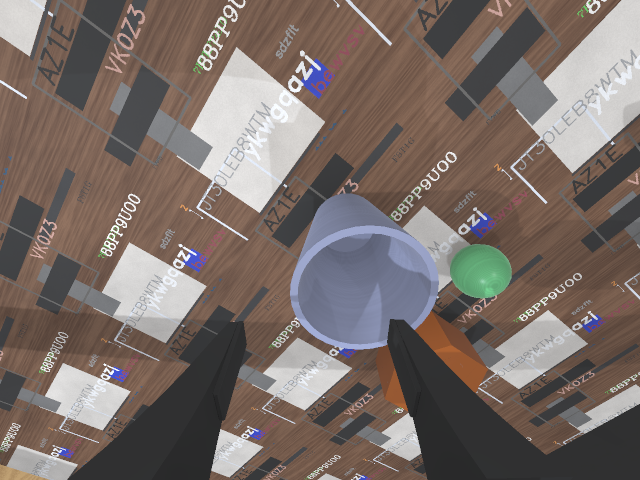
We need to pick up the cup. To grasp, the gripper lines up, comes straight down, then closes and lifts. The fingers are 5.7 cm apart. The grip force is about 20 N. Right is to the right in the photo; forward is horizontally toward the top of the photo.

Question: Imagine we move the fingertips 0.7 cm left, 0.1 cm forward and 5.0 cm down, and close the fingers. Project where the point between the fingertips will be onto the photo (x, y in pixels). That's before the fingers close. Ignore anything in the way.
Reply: (303, 266)

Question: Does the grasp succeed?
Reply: Yes
